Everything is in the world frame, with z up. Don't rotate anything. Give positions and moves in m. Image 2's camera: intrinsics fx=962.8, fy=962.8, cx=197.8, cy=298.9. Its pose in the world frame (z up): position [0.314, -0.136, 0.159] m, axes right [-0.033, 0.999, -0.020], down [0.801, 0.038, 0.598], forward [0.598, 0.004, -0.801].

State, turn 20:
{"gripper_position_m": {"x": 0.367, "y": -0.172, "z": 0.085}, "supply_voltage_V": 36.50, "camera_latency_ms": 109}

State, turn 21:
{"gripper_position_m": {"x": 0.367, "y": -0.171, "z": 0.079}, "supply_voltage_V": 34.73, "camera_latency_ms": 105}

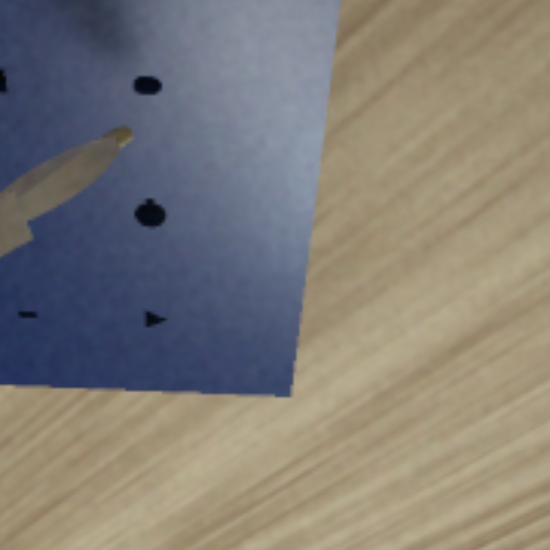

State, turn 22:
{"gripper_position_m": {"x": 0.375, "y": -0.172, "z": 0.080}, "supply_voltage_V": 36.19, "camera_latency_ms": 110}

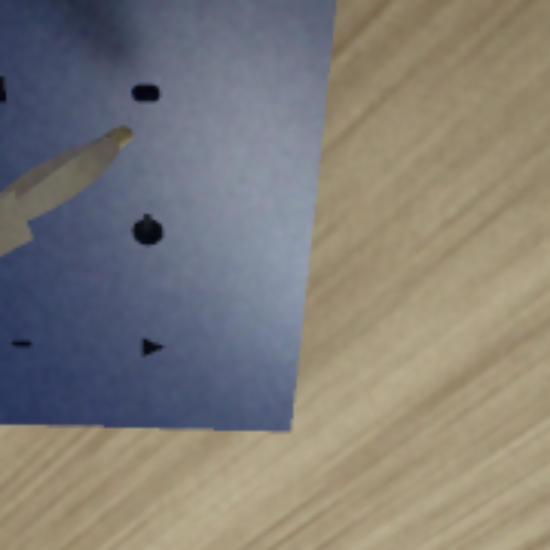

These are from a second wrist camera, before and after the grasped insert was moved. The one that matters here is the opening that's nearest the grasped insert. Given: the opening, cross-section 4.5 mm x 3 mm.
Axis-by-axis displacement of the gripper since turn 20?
{"x": 0.008, "y": 0.000, "z": -0.005}
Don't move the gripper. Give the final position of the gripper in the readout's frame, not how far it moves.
{"x": 0.375, "y": -0.172, "z": 0.080}
